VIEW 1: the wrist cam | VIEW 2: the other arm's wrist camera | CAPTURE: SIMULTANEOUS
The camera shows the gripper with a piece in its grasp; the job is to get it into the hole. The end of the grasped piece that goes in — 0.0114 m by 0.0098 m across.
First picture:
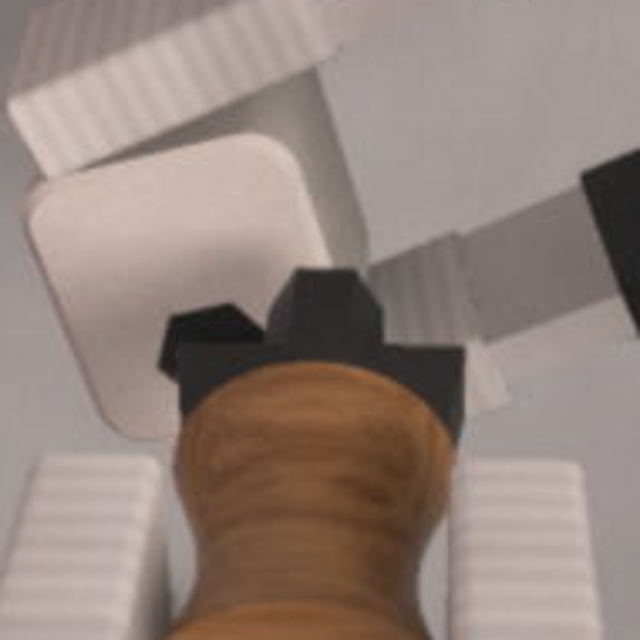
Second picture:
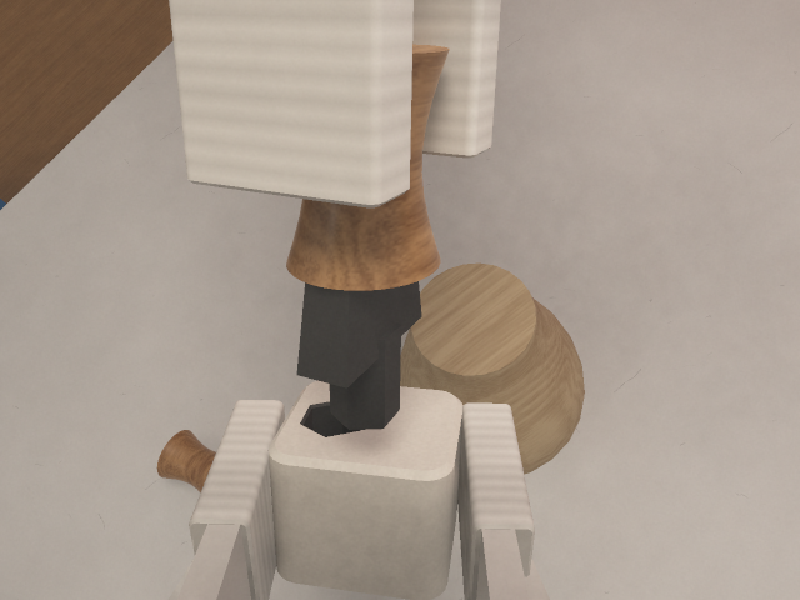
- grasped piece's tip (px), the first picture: (326, 308)
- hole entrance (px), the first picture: (217, 354)
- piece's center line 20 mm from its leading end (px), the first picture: (317, 427)
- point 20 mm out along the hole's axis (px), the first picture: (196, 468)
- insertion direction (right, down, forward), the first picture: [0.03, -0.46, 0.89]
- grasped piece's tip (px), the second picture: (365, 413)
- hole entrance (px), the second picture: (334, 417)
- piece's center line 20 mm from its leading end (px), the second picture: (364, 301)
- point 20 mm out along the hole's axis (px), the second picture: (332, 322)
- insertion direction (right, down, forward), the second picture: [-0.02, 0.92, 0.39]
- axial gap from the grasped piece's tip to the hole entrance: 11.5 mm
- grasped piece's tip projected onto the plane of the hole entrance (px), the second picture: (365, 471)
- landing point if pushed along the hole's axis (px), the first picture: (331, 249)
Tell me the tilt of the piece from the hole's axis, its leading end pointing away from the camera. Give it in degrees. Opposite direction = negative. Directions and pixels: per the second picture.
1
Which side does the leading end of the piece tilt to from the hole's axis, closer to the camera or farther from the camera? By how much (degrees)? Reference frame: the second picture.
1° farther
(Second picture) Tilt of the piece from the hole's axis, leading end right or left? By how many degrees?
0°
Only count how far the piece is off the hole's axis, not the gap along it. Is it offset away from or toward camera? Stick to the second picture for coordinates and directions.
Toward
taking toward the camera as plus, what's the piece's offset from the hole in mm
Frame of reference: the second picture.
+17.1 mm
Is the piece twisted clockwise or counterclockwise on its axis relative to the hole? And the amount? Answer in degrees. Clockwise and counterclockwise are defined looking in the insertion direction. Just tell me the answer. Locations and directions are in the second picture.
15° clockwise
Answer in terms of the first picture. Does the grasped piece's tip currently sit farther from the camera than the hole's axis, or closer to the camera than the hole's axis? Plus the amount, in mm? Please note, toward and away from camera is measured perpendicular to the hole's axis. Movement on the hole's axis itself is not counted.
14.7 mm closer
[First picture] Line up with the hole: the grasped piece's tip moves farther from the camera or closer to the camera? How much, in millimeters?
14.7 mm farther
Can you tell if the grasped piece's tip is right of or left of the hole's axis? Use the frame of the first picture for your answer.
right
